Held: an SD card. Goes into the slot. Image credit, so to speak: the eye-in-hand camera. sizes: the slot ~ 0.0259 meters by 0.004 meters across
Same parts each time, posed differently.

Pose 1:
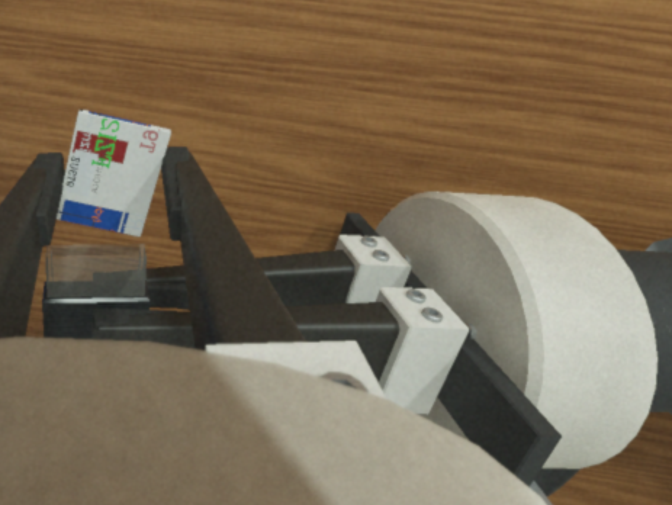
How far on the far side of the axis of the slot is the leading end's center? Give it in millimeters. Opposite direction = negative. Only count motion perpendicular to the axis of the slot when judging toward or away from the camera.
-2.7

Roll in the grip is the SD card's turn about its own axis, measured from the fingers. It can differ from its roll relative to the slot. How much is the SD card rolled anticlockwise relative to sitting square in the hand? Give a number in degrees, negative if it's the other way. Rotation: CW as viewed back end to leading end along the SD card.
0.3

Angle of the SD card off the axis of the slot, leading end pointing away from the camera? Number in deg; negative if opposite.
-0.8
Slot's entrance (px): (95, 251)

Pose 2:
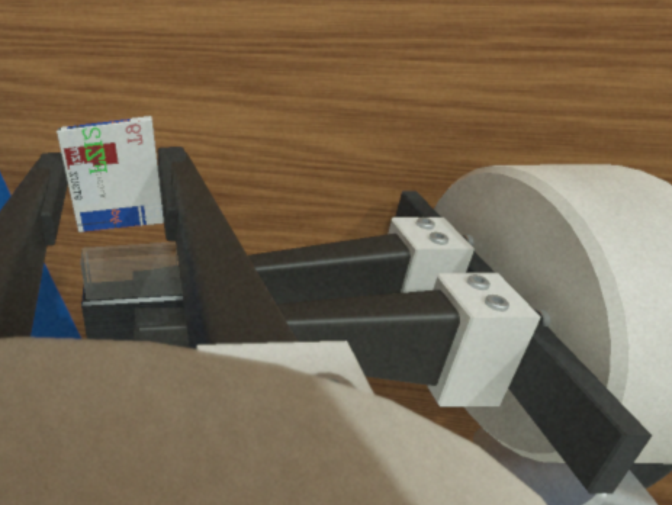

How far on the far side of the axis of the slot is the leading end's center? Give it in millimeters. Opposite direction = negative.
0.7

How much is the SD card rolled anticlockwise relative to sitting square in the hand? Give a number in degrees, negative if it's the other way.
0.2

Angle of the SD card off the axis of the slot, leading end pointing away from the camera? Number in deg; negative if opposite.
1.9
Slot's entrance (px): (130, 251)

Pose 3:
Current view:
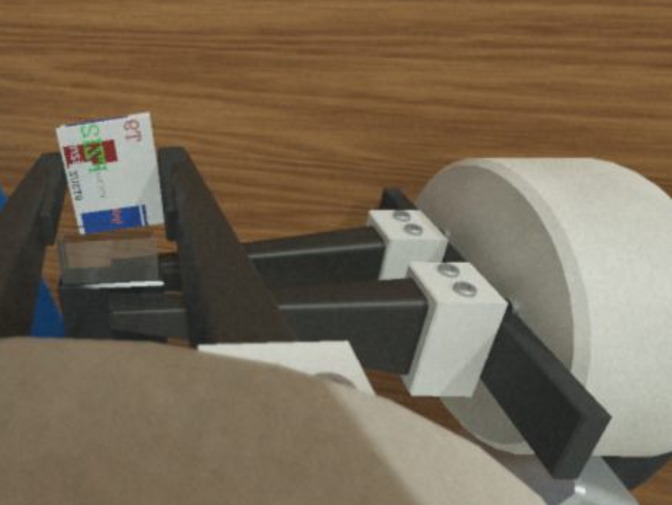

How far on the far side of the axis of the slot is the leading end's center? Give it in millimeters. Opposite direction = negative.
-5.5

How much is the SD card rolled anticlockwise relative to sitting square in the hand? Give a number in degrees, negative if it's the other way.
0.0

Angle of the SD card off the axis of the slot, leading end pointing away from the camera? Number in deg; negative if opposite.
-0.8
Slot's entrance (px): (106, 236)
